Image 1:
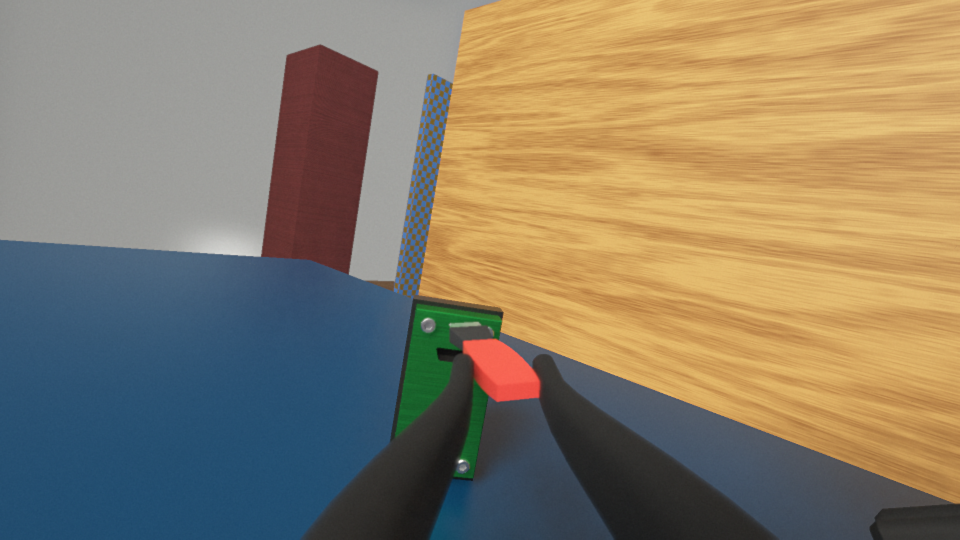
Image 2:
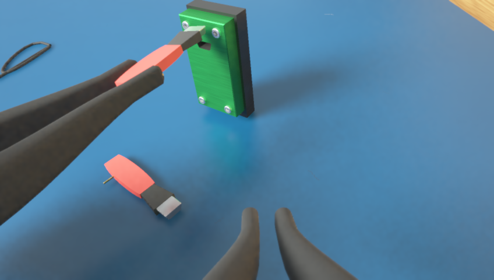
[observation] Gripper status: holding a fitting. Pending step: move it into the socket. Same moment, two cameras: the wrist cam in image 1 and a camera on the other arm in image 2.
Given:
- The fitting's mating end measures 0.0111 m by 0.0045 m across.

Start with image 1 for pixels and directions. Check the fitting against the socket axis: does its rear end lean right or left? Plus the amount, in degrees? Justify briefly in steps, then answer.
Tip at [463, 328]
50 mm back along its center line: [505, 375]
If it were straight, that would be at [480, 378]
The difference has a component of 24.6 px right
At about 3.94 px/mm, that's 24.6 / 3.94 = 6.2 mm
Its rear end leans asin(6.2 / 50) = 7° that way, so its tip points left
Final answer: Right, 7°
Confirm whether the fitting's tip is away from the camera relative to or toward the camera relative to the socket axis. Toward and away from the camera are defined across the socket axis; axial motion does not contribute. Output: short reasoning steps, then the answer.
Image 1: tip at [463, 328], socket at [450, 355]
Image 2: tip at [198, 29], socket at [203, 45]
Let g be the gap along the axis, d the offset away from image 1's camera, and s the offset to the right in image 1
s ≈ 7.1 mm
In image 1 it looks -8.8 mm out along the axis: 0.31 g + 0.95 d - 0.07 s = -8.8
In image 2 it looks -2.6 mm out along the axis: 0.77 g + 0.15 d - 0.62 s = -2.6
Solving: g = 4.3 mm, d = -10.1 mm
Final answer: Toward
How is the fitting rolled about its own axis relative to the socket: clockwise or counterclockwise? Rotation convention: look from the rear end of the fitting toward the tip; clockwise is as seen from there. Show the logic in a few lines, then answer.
Across its tip, its midline runs from [450, 329] to [477, 327]
Matched to the socket, that would run from [450, 326] to [477, 329]
So it's rolled about 10° counterclockwise
Final answer: Counterclockwise
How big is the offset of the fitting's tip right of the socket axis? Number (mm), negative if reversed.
7.1
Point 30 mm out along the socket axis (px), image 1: [455, 385]
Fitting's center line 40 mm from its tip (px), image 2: [153, 64]
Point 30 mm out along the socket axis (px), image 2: [168, 70]
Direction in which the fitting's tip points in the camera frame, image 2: [0.45, -0.62, 0.64]
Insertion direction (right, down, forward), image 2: [0.55, -0.60, 0.57]
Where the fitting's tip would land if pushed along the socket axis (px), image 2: [203, 26]
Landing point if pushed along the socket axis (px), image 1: [463, 325]
